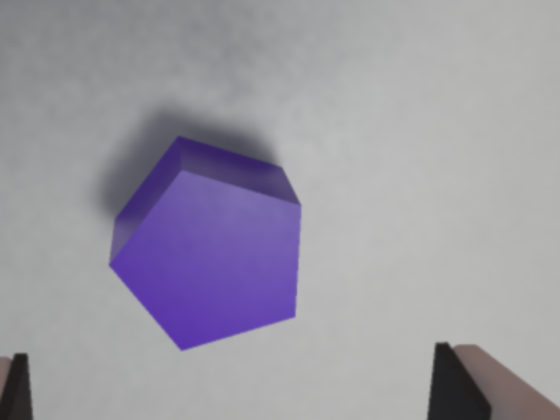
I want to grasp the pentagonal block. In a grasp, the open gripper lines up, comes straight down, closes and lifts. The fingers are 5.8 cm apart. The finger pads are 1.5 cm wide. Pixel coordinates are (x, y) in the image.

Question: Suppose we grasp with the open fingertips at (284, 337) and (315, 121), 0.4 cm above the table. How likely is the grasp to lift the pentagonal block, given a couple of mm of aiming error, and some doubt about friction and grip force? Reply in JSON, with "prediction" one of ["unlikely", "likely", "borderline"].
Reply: {"prediction": "borderline"}
